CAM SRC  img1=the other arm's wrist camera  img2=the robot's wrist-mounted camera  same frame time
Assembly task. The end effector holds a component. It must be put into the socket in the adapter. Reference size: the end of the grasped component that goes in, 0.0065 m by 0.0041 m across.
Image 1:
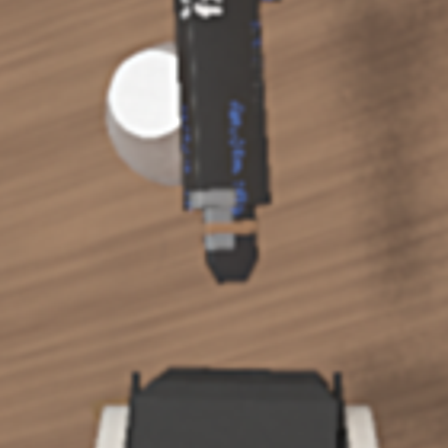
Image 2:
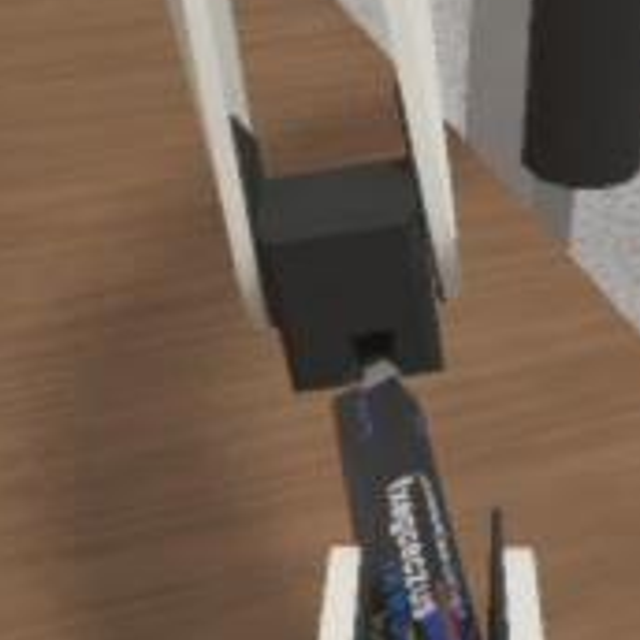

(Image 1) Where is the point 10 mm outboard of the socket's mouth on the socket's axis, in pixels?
[229, 291]
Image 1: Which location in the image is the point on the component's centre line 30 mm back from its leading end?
[218, 41]
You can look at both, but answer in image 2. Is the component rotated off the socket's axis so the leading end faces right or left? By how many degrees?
Left, 4°
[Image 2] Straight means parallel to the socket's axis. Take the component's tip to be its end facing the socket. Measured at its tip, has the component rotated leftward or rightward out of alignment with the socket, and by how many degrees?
Leftward, 4°
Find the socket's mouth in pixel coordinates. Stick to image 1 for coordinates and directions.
[227, 370]
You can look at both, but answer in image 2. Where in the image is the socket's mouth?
[372, 345]
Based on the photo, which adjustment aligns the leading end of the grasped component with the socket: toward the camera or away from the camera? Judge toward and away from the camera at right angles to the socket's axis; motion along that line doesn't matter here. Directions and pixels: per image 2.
Away
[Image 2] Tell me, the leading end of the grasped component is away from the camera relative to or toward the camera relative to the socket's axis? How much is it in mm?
Toward, 4 mm
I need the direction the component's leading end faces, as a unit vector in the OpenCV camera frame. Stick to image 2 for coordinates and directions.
[-0.18, -0.33, 0.93]
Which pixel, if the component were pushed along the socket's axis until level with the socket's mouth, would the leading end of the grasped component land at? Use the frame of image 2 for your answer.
[366, 323]
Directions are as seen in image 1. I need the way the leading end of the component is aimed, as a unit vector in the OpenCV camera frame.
[0.05, 0.97, -0.23]
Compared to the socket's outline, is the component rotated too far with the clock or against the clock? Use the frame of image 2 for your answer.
against
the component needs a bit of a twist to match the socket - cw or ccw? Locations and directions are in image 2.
cw
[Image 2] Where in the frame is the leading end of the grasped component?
[368, 365]
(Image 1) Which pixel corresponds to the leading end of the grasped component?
[230, 283]
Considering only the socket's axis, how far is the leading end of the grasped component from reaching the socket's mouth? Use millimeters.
11 mm
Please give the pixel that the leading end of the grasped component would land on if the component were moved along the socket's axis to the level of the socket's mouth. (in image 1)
[228, 373]
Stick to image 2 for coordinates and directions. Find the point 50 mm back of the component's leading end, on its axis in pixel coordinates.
[419, 608]
